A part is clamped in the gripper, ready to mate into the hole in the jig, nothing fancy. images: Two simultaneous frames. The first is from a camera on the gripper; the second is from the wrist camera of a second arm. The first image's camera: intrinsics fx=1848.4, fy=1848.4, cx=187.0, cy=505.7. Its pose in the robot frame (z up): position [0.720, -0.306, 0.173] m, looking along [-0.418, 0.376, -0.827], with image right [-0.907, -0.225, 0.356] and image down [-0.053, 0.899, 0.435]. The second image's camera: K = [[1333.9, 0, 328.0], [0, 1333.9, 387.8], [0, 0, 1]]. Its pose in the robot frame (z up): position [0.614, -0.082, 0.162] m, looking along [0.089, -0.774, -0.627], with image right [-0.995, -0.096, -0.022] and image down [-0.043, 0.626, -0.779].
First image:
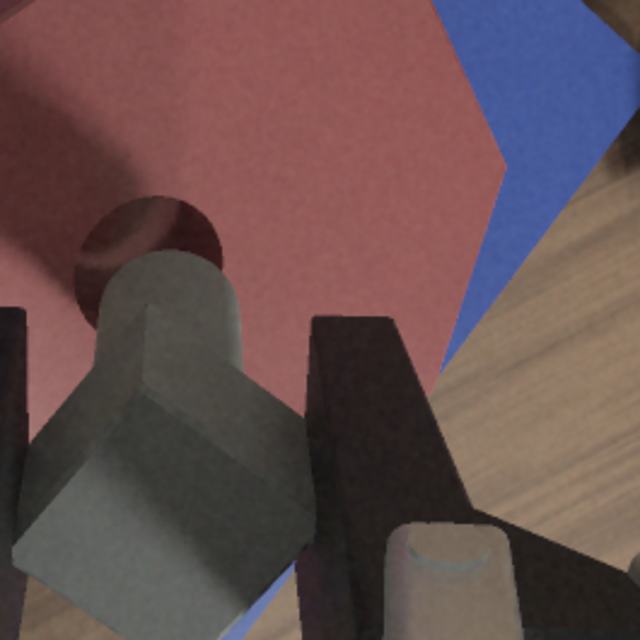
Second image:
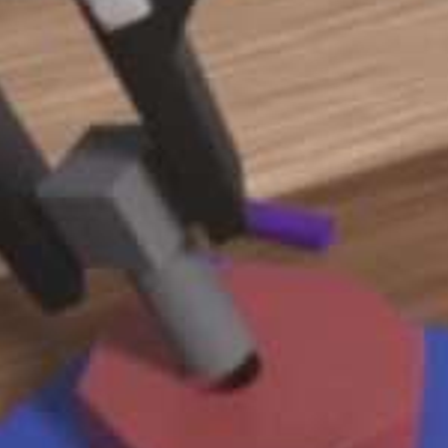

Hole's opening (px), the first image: (149, 272)
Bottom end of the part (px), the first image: (169, 316)
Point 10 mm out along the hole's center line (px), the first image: (187, 310)
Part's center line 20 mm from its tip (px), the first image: (167, 410)
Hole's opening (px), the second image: (219, 368)
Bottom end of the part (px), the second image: (218, 351)
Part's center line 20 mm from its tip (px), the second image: (165, 263)
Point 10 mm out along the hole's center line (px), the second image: (214, 321)
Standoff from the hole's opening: 5 mm
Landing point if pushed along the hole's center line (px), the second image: (220, 376)
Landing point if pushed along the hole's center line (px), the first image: (149, 296)

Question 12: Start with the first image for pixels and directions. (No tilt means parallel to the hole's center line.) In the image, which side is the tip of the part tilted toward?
Right

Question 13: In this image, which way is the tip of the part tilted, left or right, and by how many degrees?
Right, 20.9 degrees

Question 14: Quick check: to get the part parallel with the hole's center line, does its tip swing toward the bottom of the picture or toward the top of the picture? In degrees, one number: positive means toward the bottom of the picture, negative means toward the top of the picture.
+0.4

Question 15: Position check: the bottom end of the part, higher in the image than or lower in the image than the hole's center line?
Lower
